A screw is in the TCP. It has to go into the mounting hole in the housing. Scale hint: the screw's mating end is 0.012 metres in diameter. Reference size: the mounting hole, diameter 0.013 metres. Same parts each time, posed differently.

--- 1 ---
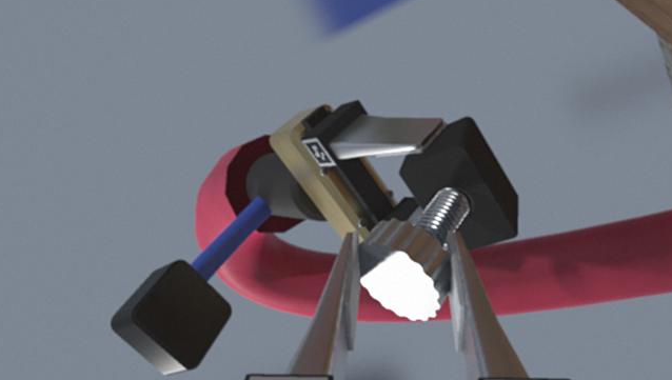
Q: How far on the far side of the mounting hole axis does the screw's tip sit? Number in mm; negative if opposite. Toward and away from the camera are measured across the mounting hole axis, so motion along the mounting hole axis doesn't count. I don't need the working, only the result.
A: -4.7

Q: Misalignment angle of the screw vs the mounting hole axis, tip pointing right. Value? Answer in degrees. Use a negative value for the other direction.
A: 16.7

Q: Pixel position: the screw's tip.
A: [453, 201]

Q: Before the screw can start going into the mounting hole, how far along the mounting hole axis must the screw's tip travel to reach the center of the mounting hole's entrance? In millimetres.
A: 3.5 mm

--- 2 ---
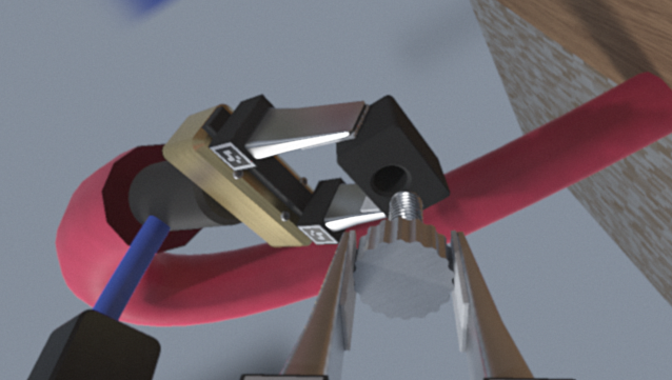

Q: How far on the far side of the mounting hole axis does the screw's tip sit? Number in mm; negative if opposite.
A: 2.4

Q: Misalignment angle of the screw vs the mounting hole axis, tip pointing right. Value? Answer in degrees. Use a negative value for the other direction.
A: 8.5

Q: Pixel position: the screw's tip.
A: [406, 204]

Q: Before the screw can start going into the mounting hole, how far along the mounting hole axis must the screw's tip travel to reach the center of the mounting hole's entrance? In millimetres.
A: 11.2 mm

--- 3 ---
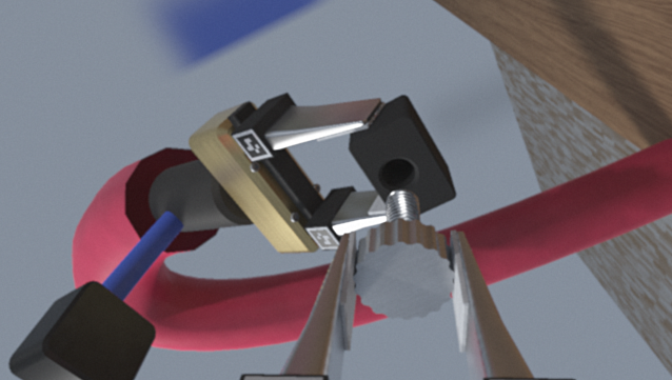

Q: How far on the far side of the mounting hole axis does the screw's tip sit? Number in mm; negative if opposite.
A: 2.0

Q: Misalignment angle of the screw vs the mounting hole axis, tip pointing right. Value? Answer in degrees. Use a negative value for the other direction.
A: 2.8

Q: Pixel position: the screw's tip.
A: [402, 202]

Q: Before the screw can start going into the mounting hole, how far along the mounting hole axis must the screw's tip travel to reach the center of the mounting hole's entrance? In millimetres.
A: 15.8 mm

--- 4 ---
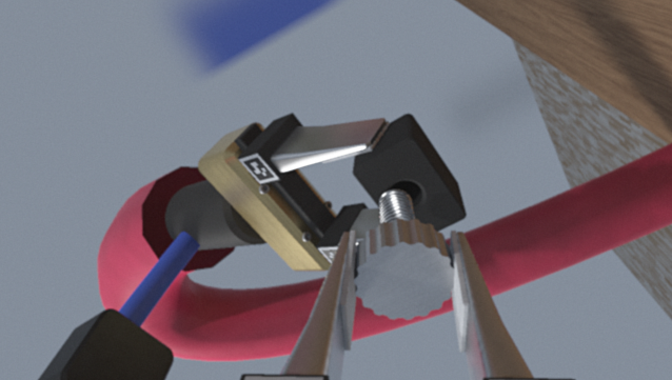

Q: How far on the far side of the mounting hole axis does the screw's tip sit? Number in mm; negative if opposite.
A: -3.6

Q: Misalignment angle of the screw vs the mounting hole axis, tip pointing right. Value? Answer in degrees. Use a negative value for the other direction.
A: -3.2

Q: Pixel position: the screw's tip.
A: [395, 202]

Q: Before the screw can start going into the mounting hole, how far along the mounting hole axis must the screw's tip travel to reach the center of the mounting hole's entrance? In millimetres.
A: 8.5 mm

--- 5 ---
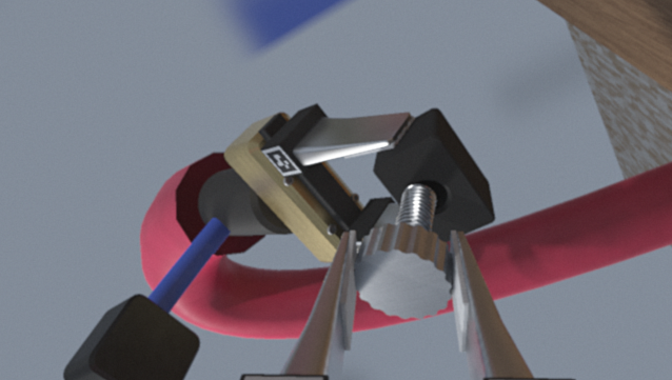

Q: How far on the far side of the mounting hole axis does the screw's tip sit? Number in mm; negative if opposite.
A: -0.9

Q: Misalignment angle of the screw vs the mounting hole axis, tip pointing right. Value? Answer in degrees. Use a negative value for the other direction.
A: 6.1

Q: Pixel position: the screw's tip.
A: [419, 196]

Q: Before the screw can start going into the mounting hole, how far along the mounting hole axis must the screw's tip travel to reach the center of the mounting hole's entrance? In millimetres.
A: 0.8 mm

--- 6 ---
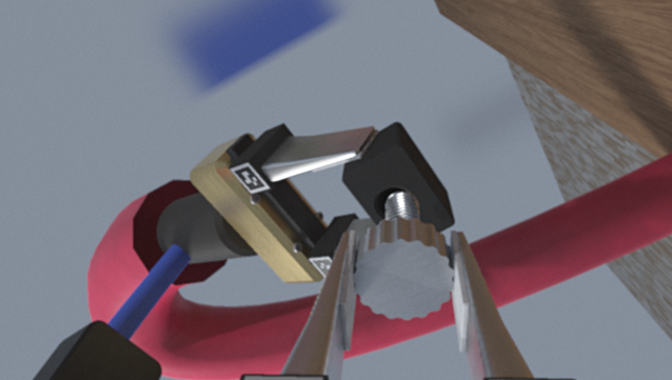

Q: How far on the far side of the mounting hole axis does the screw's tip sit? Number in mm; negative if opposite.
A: -5.1

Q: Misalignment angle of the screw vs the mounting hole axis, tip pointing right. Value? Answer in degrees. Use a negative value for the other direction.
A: 1.8

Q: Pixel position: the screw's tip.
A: [402, 204]

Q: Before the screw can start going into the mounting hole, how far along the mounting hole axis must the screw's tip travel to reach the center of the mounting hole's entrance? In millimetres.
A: 8.8 mm
